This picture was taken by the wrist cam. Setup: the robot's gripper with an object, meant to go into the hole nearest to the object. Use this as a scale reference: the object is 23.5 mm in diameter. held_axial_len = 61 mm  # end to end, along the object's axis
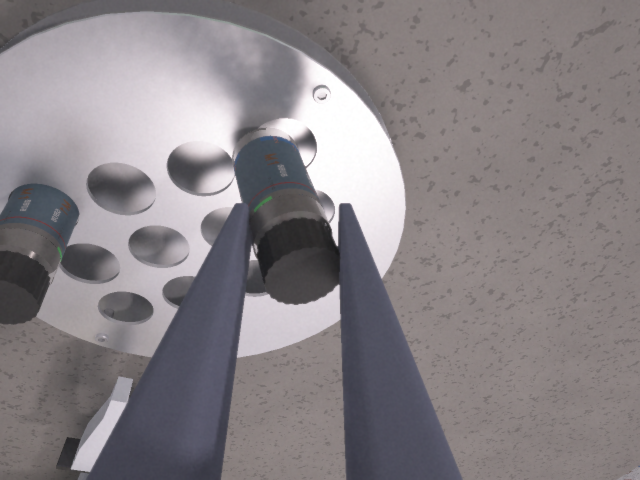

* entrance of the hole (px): (283, 148)
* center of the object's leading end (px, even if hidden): (264, 154)
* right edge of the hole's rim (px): (317, 147)
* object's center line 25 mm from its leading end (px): (278, 196)
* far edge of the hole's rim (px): (284, 176)
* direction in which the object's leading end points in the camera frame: [-0.26, -0.66, 0.70]
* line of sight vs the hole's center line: 32.9°
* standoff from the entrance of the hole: 2.9 mm
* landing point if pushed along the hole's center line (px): (264, 149)
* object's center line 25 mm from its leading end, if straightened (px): (265, 197)
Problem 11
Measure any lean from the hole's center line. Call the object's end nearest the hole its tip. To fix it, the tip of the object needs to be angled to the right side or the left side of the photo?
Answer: It needs to be angled to the right side.
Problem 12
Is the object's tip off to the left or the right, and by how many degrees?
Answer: The left, 9.5°
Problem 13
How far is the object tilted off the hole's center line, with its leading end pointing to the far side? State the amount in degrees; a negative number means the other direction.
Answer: 0.0
